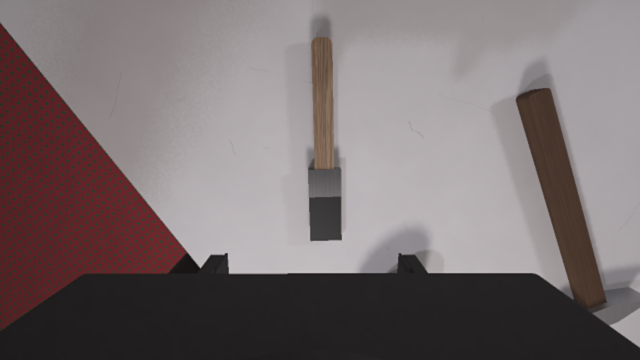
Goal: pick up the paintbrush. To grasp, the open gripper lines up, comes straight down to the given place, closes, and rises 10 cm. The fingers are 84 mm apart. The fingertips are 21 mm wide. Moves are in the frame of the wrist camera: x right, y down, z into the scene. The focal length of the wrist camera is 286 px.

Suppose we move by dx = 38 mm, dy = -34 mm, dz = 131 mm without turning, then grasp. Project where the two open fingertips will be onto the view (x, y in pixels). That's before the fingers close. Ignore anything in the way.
(312, 192) and (399, 193)

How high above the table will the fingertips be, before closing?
7 mm

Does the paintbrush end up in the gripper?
No
